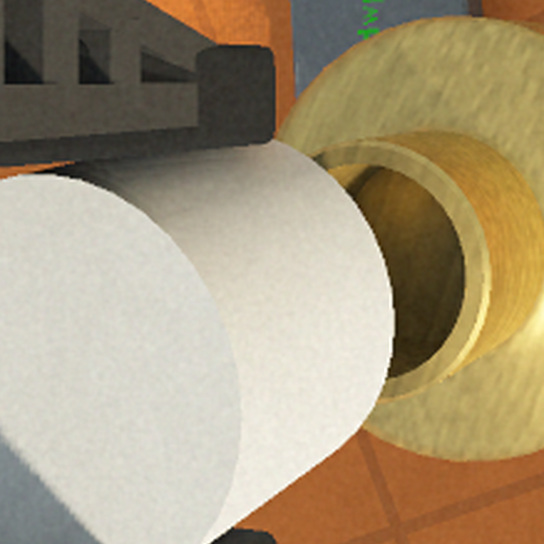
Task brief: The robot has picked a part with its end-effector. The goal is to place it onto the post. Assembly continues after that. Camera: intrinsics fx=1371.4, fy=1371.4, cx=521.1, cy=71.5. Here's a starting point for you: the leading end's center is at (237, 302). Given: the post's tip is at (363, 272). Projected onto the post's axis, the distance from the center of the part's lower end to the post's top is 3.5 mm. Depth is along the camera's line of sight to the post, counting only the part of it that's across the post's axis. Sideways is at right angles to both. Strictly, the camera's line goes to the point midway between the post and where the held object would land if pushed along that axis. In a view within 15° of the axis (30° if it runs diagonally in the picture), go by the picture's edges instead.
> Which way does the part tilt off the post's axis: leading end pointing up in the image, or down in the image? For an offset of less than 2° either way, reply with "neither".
up
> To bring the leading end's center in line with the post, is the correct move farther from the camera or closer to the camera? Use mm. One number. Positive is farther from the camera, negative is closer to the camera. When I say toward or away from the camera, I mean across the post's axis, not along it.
-8
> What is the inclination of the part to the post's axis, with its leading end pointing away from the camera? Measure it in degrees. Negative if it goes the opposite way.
-5
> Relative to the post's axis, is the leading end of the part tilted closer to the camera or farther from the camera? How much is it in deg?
5° closer
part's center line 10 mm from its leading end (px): (154, 341)
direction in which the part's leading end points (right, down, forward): [0.35, -0.10, 0.93]
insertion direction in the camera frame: [0.29, -0.01, 0.96]
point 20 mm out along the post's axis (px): (227, 321)
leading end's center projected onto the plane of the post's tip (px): (260, 294)
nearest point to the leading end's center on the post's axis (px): (343, 279)
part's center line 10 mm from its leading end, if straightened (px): (163, 328)
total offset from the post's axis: 9 mm
